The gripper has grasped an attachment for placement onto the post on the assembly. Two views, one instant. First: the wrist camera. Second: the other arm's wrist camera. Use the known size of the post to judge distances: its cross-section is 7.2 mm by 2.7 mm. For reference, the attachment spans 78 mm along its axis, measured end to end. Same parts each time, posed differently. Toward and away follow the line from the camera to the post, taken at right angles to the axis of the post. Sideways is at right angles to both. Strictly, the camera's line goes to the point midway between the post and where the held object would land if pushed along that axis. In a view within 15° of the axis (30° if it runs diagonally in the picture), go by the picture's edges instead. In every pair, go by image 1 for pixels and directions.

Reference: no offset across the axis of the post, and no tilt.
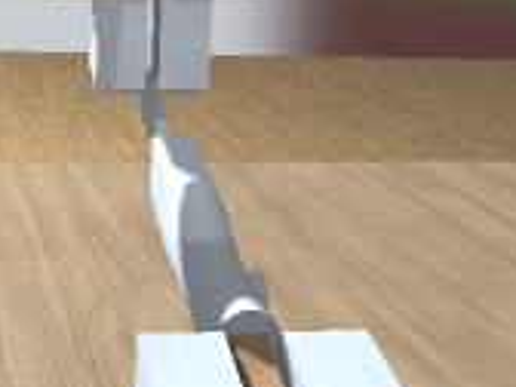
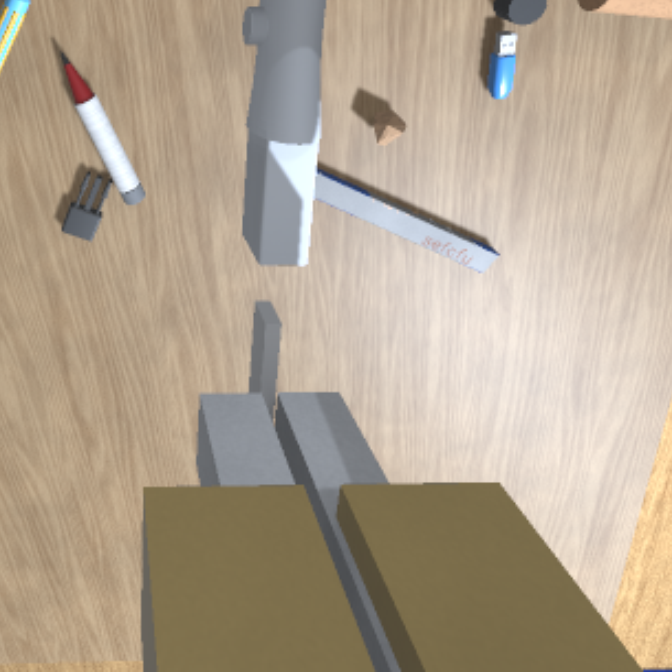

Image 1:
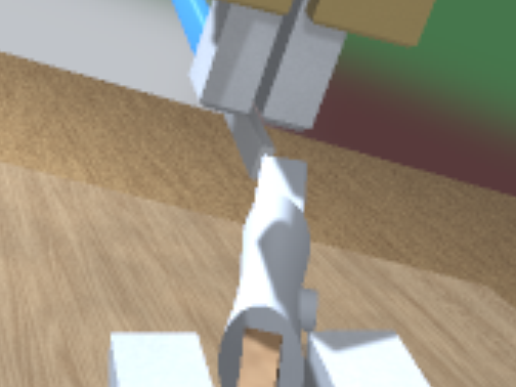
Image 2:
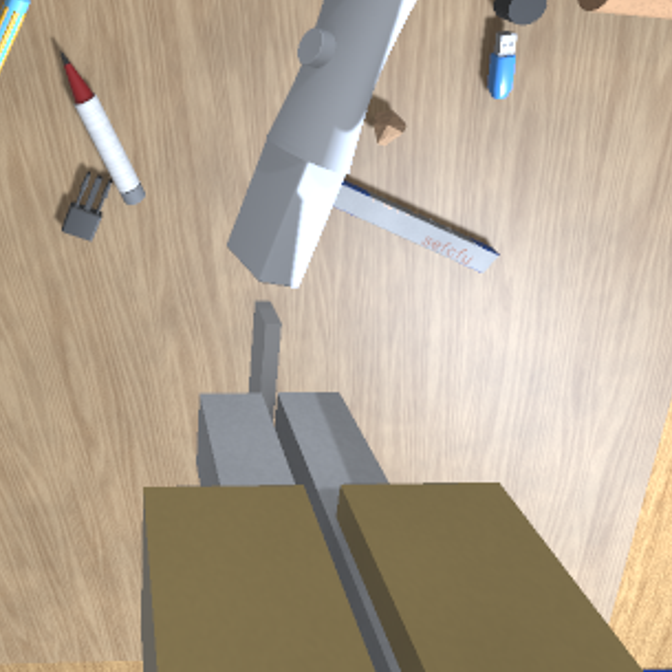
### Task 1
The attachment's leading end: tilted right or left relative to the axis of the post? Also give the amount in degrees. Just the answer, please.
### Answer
Right, 13.7°
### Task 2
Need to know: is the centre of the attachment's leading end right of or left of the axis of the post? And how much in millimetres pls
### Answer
Right, 1.3 mm
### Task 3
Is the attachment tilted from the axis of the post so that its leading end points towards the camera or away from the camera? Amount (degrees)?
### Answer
Away, 10.3°
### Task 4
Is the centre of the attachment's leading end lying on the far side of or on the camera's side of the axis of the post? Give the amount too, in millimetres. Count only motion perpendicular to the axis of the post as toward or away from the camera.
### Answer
Far side, 1.2 mm
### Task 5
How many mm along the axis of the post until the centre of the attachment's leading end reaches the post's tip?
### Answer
8.4 mm

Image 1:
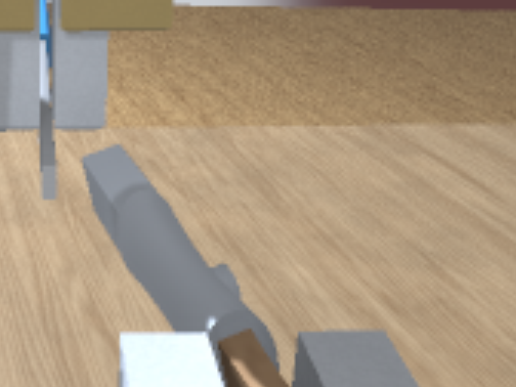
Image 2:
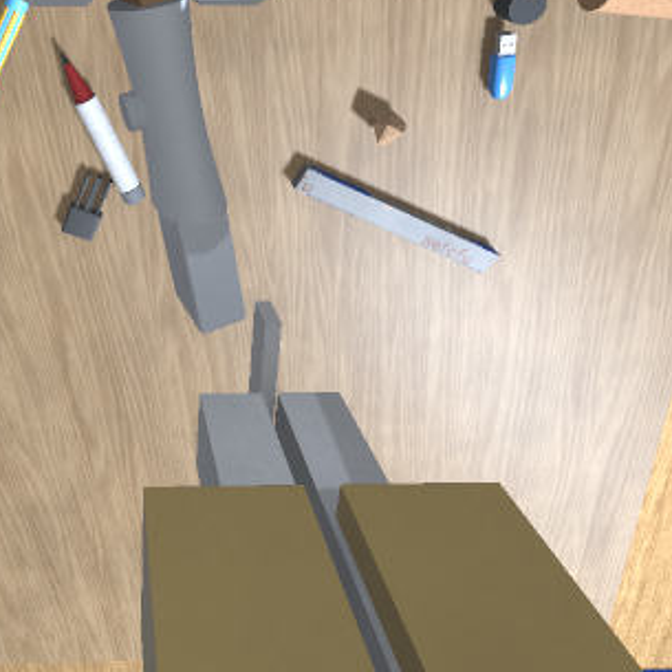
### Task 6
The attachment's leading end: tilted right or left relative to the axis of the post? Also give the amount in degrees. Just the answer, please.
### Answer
Left, 13.6°
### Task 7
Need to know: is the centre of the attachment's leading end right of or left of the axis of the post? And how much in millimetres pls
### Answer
Right, 10.6 mm
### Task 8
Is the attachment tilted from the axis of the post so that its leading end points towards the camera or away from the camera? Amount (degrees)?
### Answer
Away, 3.9°
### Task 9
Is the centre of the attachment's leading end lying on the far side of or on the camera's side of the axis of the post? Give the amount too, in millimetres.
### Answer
Camera's side, 1.4 mm
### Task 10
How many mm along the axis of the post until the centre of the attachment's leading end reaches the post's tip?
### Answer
2.8 mm

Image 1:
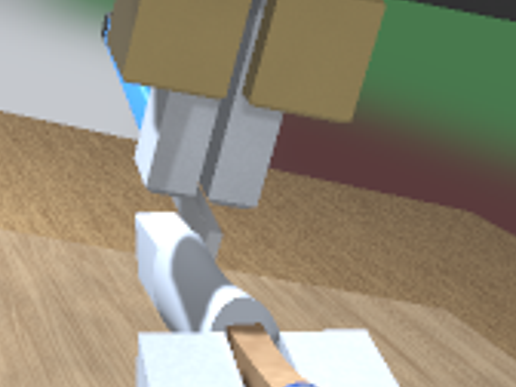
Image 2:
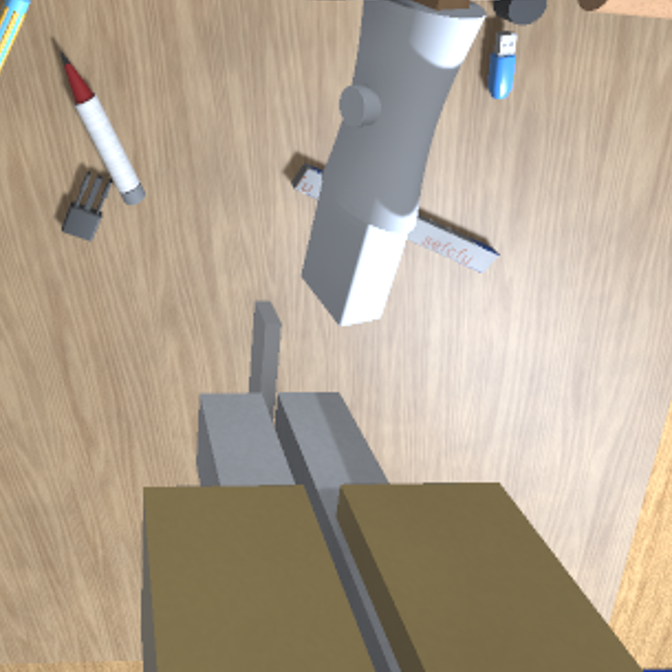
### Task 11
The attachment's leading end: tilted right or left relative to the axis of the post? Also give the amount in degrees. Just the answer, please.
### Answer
Left, 7.1°
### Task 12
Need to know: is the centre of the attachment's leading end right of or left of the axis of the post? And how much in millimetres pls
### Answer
Left, 9.1 mm
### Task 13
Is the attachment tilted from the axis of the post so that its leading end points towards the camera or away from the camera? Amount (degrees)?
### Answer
Away, 12.3°
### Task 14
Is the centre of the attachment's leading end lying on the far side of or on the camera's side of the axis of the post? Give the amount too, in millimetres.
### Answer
Camera's side, 6.8 mm
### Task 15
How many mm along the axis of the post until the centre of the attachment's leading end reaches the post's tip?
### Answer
3.1 mm

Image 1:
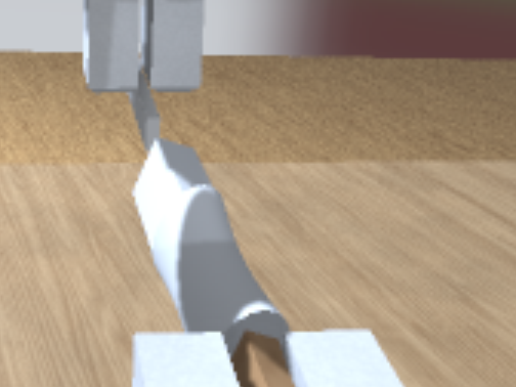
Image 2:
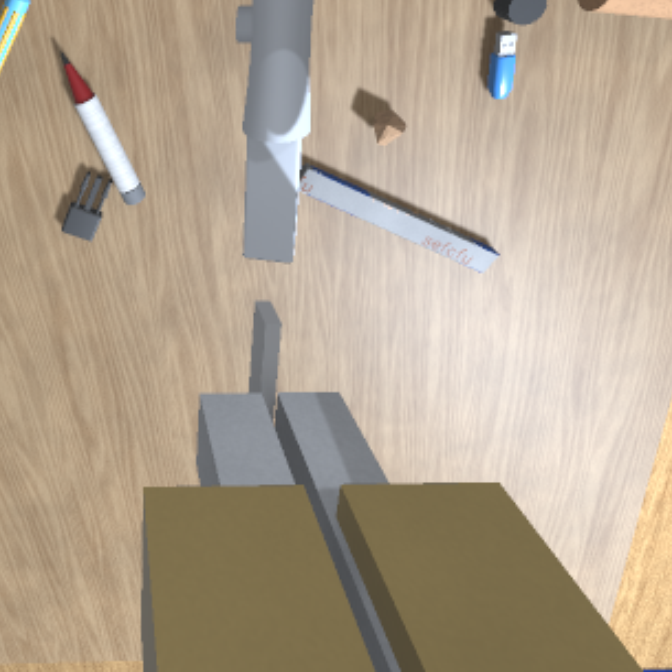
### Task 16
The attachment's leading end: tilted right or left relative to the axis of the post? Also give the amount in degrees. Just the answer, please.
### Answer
Left, 1.9°
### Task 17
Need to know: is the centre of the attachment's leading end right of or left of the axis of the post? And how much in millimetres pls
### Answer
Left, 0.4 mm
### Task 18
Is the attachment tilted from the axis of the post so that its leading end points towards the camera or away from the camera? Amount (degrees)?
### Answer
Away, 0.5°
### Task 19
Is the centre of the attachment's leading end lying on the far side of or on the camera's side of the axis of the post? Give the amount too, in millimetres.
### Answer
Far side, 1.2 mm
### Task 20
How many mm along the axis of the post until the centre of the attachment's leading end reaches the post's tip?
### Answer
11.7 mm
